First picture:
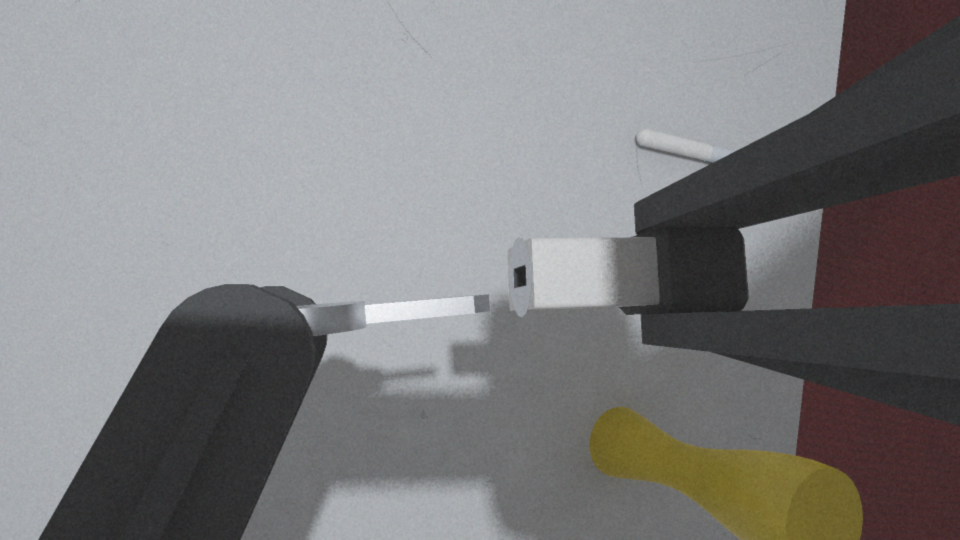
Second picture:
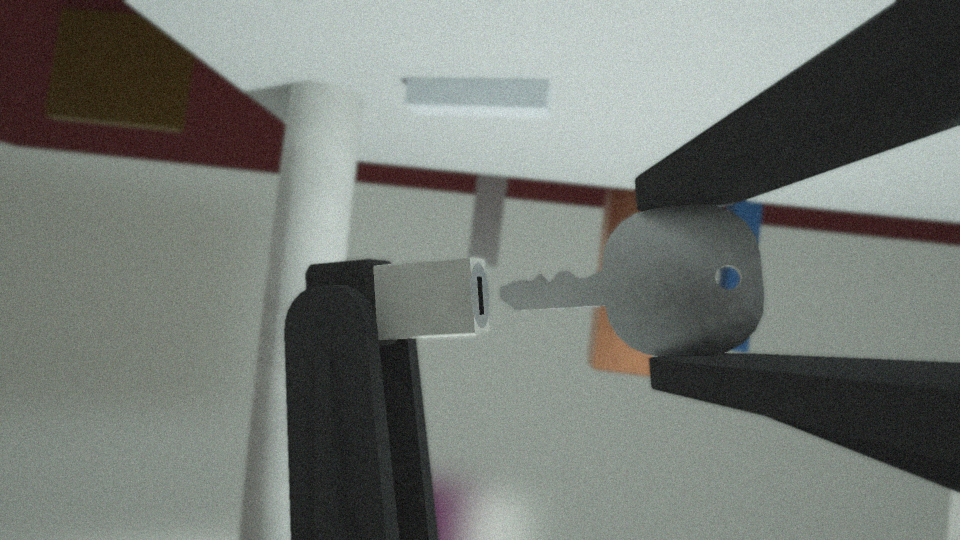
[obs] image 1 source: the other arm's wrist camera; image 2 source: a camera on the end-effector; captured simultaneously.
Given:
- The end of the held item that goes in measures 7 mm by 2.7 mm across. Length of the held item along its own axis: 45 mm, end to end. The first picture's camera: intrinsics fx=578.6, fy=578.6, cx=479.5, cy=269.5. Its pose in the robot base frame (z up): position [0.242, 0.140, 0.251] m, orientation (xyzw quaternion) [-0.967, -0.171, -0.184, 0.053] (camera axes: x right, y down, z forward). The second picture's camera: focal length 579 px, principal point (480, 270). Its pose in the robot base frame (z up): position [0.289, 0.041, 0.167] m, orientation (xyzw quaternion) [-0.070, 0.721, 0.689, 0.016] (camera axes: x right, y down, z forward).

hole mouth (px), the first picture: (519, 276)
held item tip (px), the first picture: (488, 302)
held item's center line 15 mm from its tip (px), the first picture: (393, 310)
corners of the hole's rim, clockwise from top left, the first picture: (513, 268), (525, 264), (526, 285), (514, 288)
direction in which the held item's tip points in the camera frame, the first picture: [0.97, -0.08, 0.21]
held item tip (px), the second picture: (501, 293)
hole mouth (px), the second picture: (480, 295)
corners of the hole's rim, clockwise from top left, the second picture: (476, 276), (481, 276), (484, 314), (479, 315)
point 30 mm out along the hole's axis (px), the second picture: (636, 284)
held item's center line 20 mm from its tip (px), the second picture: (608, 285)
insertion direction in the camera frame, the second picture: [-0.96, 0.08, 0.28]
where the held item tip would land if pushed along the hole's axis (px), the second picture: (474, 295)
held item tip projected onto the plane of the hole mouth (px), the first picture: (520, 301)
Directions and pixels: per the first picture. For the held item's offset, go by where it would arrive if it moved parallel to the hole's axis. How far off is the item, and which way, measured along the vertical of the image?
4 mm toward the bottom
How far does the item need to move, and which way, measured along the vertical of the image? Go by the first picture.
4 mm toward the top
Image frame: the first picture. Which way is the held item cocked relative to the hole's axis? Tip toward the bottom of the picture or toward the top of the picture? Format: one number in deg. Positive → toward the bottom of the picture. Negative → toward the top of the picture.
-3
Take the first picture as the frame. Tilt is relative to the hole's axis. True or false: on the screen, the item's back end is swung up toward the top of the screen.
False
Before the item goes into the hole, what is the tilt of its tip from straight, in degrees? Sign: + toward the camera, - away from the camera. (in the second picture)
-3°
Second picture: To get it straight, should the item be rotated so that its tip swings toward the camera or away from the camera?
Toward the camera
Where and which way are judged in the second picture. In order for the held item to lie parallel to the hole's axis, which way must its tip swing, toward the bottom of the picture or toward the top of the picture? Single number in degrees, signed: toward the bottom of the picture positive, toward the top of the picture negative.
0
